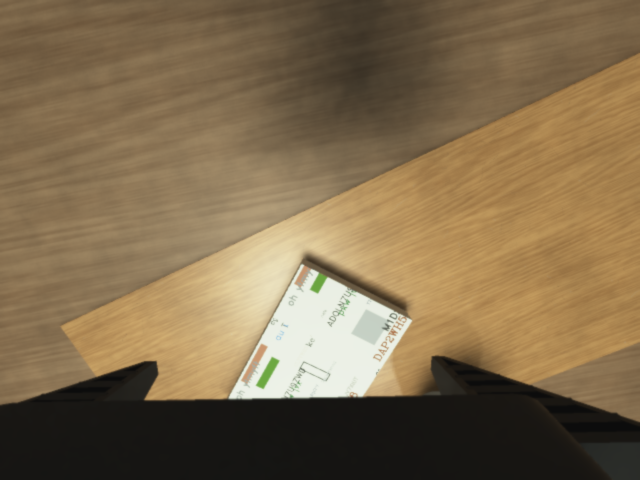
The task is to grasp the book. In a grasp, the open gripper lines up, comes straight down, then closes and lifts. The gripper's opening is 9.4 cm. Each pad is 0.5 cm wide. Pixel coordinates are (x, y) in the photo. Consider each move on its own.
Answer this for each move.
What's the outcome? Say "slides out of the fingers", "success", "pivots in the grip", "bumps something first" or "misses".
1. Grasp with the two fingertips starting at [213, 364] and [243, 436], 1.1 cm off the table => slides out of the fingers
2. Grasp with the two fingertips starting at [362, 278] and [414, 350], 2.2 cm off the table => misses
